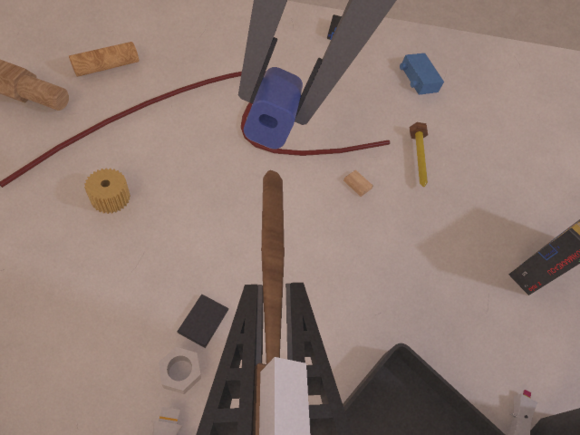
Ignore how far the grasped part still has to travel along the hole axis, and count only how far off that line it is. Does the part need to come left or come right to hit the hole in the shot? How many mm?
Left, 8.7 mm
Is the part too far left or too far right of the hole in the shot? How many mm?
Right, 8.7 mm
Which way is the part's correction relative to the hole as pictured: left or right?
Left
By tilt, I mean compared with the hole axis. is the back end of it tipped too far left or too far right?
right
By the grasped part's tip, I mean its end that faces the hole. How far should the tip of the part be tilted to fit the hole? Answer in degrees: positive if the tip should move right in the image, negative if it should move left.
+9°
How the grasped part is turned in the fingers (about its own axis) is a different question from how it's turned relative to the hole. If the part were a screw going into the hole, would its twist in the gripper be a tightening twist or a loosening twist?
It would be a tightening twist of 28 degrees.
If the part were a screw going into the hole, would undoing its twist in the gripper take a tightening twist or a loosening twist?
It would take a loosening twist of 28 degrees.
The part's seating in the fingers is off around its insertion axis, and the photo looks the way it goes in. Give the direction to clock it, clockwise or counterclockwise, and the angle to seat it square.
counterclockwise, 28°
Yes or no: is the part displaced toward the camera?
Yes
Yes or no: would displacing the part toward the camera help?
No
